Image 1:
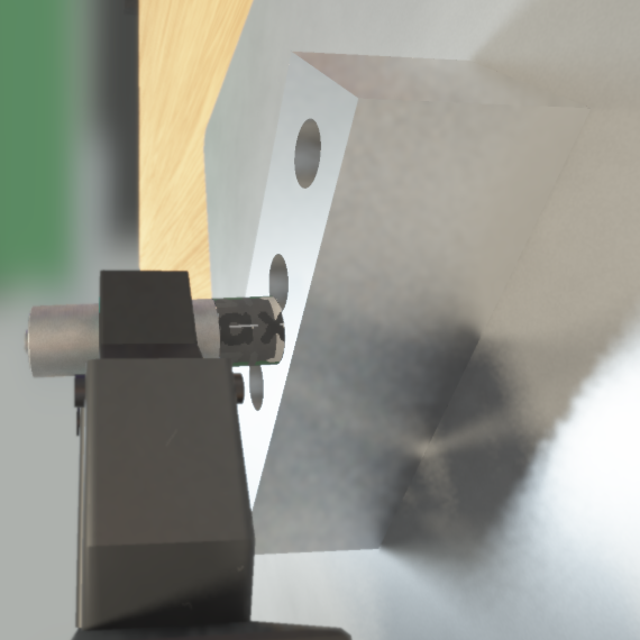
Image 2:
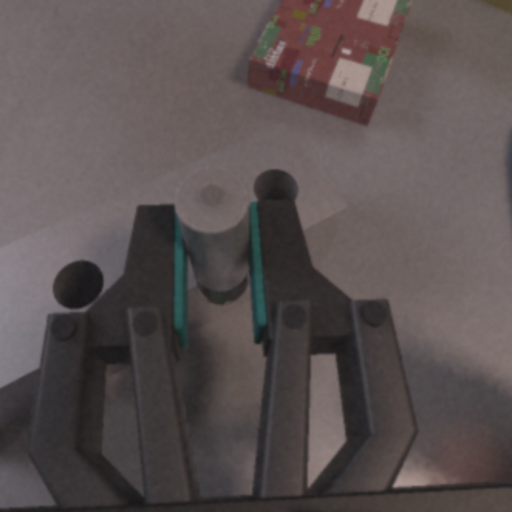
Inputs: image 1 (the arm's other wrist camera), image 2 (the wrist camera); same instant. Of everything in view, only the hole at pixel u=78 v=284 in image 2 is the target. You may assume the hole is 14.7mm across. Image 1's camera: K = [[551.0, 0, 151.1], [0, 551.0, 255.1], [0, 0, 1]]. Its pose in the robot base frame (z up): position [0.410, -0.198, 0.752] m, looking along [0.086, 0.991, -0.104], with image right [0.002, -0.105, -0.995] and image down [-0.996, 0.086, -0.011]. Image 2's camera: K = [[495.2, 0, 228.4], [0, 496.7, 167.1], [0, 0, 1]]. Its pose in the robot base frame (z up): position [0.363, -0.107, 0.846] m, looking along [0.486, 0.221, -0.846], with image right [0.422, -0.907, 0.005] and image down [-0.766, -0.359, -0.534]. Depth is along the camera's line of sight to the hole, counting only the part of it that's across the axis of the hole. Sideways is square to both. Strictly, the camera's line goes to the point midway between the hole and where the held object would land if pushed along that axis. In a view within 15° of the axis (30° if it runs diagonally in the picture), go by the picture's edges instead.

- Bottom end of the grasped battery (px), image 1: [275, 329]
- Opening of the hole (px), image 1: [255, 383]
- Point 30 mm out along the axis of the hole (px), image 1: [147, 385]
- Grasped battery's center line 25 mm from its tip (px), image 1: [156, 335]
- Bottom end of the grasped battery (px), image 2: [222, 279]
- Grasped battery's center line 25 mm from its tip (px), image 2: [218, 246]
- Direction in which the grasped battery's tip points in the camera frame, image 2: [0.03, 0.51, 0.86]
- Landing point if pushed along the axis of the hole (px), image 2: [222, 288]
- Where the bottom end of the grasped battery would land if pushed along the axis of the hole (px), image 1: [308, 329]
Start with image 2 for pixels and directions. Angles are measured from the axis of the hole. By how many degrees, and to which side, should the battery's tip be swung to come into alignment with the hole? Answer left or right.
3 degrees, left
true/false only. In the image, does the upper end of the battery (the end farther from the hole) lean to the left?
true
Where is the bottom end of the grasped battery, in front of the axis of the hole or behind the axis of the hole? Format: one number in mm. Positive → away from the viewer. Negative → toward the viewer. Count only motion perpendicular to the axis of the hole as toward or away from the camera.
-18.6
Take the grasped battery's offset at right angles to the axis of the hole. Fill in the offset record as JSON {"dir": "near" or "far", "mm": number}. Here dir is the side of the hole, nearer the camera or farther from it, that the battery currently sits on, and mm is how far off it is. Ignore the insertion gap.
{"dir": "near", "mm": 18.6}
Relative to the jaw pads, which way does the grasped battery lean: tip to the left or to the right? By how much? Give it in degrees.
2° right
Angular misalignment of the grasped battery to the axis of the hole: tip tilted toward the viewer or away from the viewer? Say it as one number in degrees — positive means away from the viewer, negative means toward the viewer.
+1
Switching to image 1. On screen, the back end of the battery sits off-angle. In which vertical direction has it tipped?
Down
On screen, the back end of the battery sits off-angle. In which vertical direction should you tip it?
Up
